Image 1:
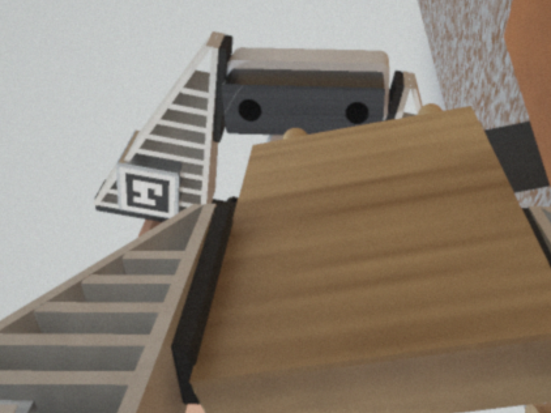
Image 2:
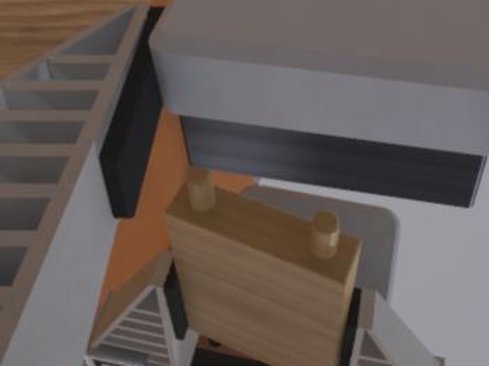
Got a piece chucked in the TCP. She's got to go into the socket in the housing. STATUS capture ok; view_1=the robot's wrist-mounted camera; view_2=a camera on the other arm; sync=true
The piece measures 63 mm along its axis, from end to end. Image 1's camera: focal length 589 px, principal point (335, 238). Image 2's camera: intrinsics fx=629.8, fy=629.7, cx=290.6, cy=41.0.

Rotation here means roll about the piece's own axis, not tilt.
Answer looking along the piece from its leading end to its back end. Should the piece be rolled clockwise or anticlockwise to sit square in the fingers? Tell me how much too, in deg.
Anticlockwise, 11°
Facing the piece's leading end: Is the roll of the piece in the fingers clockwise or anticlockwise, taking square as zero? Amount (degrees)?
Clockwise, 11°
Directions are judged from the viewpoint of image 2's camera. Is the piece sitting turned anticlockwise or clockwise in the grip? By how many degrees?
Clockwise, 11°
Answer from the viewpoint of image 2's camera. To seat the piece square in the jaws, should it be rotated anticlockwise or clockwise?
Anticlockwise
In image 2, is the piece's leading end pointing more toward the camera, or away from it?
Toward
